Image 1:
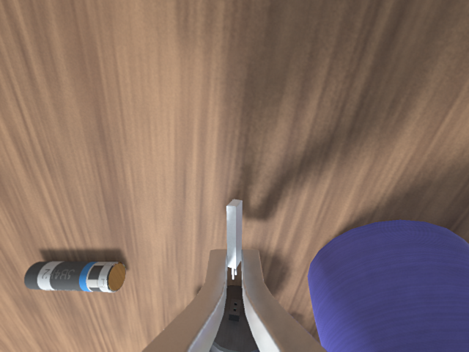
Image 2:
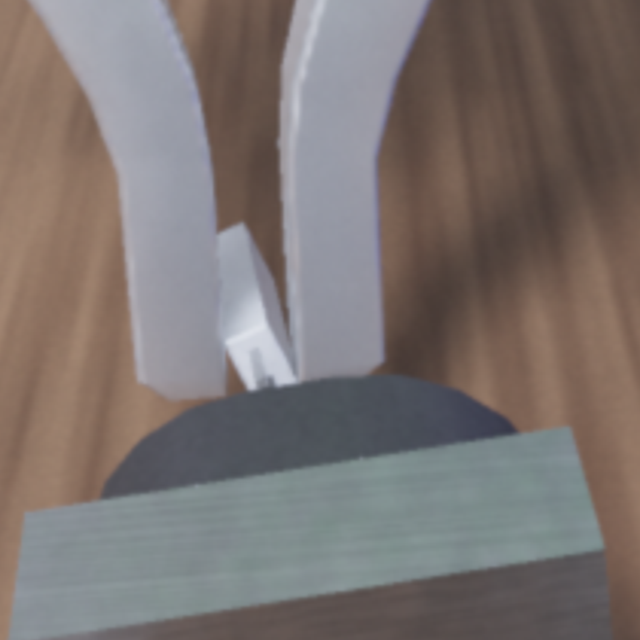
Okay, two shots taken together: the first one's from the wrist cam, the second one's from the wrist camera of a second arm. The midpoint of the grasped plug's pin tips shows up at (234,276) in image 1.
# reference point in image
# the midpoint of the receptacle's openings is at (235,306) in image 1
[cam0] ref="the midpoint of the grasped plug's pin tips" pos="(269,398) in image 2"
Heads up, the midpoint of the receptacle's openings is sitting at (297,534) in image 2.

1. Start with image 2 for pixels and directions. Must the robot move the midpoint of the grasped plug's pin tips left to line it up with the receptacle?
no
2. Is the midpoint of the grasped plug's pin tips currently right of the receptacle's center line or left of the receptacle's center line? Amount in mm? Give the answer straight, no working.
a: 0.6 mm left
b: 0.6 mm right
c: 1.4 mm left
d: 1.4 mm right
c
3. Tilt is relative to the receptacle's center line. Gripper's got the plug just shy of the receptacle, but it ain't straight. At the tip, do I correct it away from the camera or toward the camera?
Away
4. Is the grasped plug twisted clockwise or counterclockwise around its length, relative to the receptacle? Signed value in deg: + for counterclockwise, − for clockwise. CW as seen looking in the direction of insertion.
-15
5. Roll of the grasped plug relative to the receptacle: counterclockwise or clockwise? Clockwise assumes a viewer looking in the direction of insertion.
clockwise
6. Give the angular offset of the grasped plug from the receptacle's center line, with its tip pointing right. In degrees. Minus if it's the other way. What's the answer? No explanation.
4
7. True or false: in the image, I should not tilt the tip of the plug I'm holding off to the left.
False
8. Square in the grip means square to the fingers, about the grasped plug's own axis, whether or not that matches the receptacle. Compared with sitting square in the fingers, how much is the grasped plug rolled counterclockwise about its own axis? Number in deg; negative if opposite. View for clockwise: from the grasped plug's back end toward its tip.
-22
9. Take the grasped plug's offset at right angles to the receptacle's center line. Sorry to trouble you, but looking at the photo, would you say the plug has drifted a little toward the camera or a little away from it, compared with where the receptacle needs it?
away
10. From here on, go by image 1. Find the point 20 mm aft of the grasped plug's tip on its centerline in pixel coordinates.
(234,231)
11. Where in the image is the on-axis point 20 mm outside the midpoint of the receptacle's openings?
(238,276)
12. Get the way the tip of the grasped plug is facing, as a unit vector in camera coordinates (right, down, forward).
[0.00, 0.95, 0.31]
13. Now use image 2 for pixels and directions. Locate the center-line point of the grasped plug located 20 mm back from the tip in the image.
(249,304)
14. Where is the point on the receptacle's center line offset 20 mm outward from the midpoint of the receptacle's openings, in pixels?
(286,359)
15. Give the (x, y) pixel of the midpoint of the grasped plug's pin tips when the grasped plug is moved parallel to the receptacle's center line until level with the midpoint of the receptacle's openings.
(277,555)
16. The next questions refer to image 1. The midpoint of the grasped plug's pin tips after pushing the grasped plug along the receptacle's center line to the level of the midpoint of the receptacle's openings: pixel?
(232,302)
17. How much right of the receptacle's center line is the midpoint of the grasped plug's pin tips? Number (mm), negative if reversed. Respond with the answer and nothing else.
-1.5
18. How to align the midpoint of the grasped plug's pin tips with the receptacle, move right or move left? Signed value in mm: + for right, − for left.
1.5
